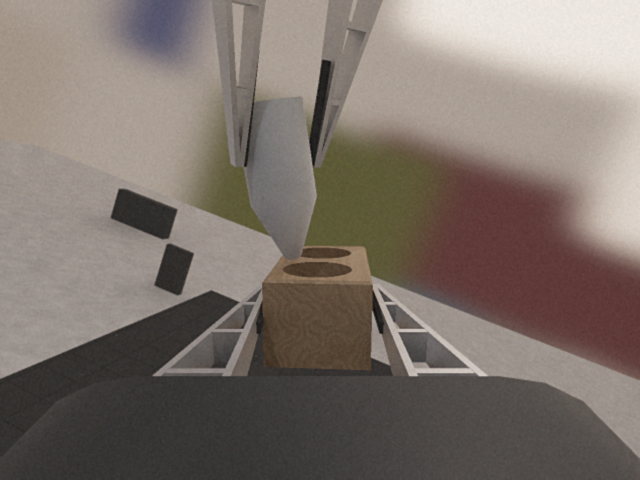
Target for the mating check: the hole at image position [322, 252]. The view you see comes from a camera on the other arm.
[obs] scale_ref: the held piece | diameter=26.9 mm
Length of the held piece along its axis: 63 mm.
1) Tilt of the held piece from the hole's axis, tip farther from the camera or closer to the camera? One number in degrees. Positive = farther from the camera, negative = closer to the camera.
5

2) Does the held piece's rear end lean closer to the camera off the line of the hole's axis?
Yes

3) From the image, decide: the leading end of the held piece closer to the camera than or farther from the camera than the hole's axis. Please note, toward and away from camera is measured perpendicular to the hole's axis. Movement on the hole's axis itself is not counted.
Closer

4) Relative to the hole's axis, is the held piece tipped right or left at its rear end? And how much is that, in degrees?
8 degrees left

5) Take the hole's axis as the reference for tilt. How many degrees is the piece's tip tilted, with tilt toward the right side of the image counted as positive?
8°

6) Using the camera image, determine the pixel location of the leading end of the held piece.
[293, 257]

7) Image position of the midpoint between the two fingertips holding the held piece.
[277, 165]

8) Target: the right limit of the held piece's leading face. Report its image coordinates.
[300, 256]

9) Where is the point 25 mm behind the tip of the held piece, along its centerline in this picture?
[283, 198]

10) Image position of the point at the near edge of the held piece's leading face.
[292, 259]

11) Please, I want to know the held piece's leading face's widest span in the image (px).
16

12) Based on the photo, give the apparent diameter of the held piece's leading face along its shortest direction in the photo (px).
5

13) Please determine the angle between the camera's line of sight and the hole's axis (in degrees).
79

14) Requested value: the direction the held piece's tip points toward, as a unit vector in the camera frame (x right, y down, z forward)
[0.14, 0.96, 0.26]

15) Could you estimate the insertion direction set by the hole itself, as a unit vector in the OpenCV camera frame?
[0.00, 0.99, 0.16]

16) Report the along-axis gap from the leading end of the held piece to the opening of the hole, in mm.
3

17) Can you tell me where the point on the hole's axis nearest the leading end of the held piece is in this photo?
[322, 246]

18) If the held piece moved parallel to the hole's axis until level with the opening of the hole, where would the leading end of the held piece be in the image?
[293, 264]
